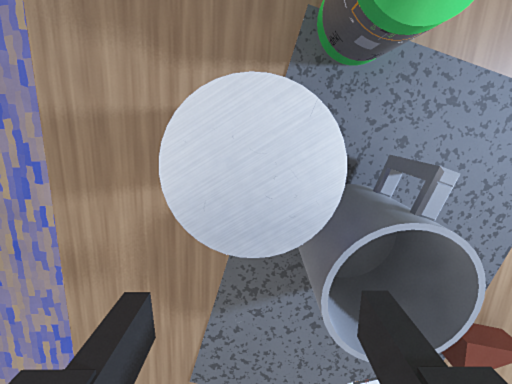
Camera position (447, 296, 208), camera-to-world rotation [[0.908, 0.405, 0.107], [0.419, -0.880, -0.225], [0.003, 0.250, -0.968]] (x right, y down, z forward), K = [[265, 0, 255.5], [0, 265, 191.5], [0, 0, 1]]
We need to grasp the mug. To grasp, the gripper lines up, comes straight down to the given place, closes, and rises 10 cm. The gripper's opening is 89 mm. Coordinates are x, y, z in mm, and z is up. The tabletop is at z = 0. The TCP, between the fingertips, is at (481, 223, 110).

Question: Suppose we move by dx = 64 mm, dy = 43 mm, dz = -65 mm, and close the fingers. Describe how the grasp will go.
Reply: It's held firmly, and lifts cleanly.

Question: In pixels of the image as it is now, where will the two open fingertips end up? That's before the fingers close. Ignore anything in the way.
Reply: (303, 229) and (438, 228)

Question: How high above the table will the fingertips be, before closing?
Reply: 45 mm

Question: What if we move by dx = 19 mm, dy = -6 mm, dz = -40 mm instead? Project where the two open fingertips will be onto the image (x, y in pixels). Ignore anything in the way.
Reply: (206, 287) and (356, 286)

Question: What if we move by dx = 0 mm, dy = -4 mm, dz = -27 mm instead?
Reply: (169, 285) and (335, 284)

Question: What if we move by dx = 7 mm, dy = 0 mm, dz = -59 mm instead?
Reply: (197, 256) and (334, 255)
